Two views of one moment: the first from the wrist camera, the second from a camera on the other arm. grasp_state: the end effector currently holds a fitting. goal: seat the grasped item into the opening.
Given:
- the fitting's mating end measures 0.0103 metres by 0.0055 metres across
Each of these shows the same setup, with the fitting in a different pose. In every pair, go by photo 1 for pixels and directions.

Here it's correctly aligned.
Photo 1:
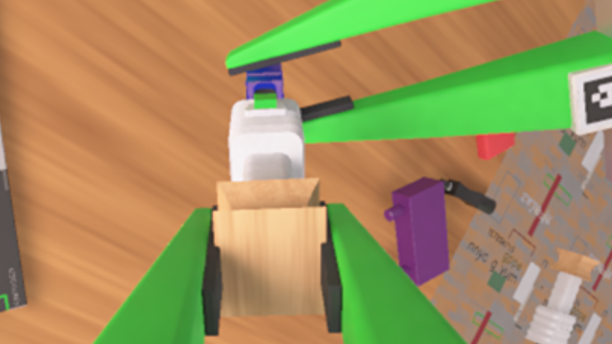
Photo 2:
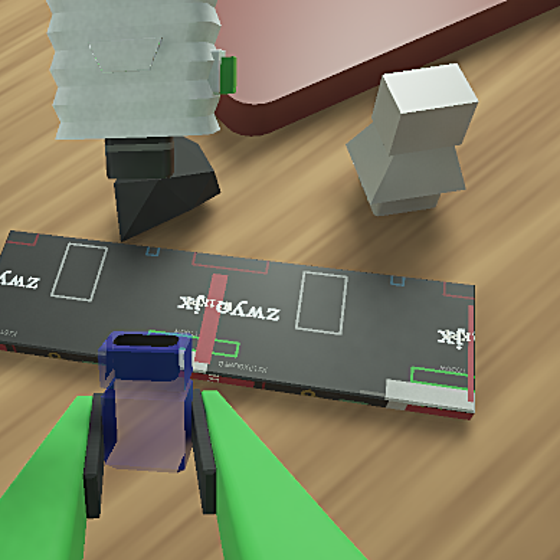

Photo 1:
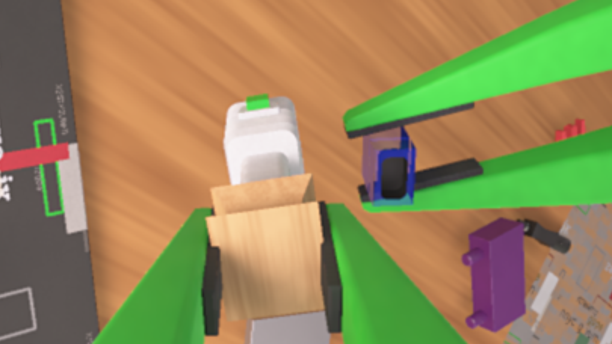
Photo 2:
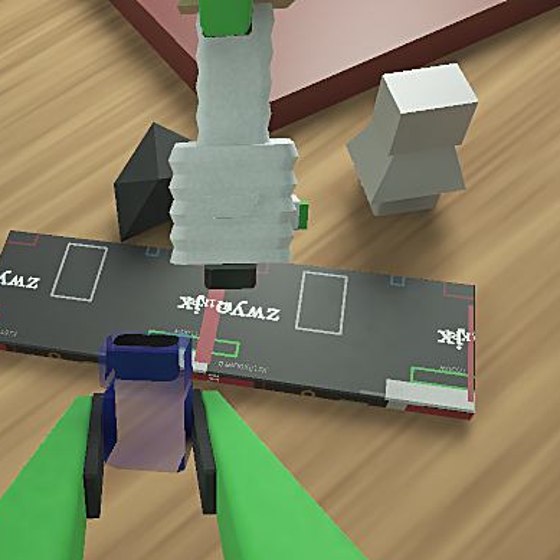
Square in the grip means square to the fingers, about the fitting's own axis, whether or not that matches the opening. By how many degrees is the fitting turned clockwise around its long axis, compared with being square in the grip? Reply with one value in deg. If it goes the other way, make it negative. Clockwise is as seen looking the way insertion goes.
-7
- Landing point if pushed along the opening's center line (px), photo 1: (266, 138)
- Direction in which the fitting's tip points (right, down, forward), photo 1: [0.04, -0.44, 0.90]
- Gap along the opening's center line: 1.9 mm
